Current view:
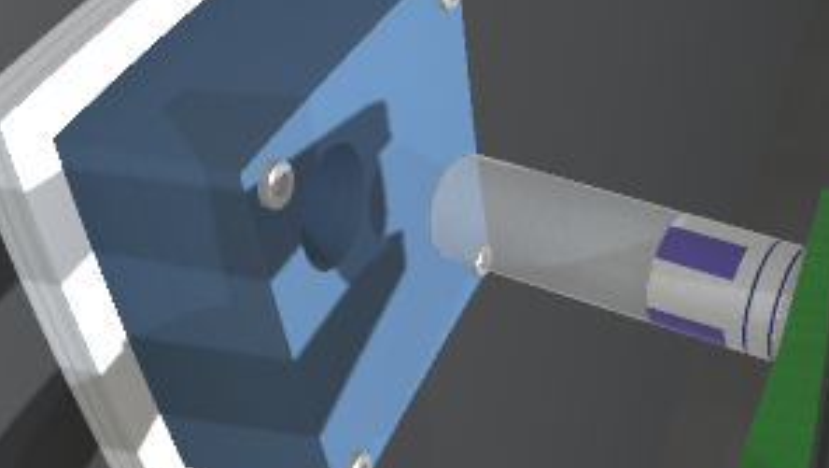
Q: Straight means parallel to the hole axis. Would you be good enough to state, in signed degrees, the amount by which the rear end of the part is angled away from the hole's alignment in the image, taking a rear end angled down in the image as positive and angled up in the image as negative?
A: +6°

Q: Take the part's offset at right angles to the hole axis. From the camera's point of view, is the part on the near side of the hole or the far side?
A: The far side.

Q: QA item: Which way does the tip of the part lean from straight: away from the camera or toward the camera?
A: The tip leans 8° away from the camera.

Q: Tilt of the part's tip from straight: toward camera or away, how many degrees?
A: Away, 8°

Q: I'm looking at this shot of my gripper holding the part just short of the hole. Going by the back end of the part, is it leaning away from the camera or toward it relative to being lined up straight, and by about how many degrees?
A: Toward the camera, 8°

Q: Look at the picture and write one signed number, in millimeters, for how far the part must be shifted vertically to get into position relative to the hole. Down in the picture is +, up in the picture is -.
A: +4 mm

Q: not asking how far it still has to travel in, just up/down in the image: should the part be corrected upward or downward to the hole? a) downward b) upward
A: a

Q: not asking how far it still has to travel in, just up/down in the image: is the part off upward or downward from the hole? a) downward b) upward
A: b
